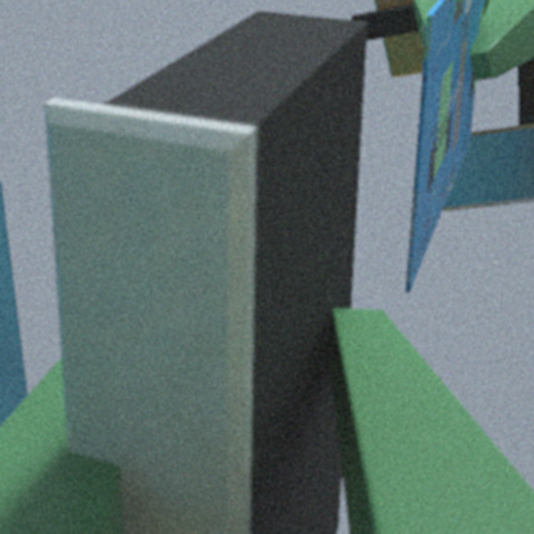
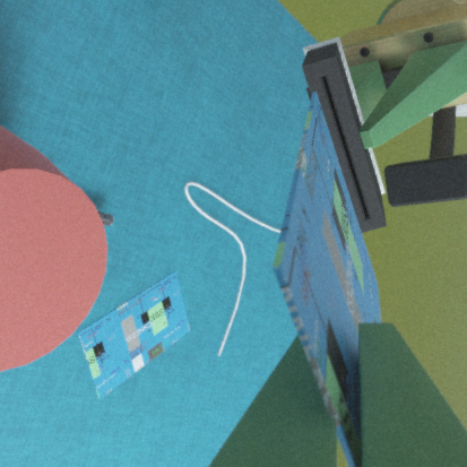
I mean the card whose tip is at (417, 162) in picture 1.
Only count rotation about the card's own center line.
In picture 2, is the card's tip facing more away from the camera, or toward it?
Away
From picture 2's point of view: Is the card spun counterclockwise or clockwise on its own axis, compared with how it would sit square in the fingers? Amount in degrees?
16° counterclockwise
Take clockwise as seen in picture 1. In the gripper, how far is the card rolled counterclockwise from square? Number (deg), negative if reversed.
-16
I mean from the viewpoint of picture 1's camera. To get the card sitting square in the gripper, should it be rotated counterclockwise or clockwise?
Counterclockwise
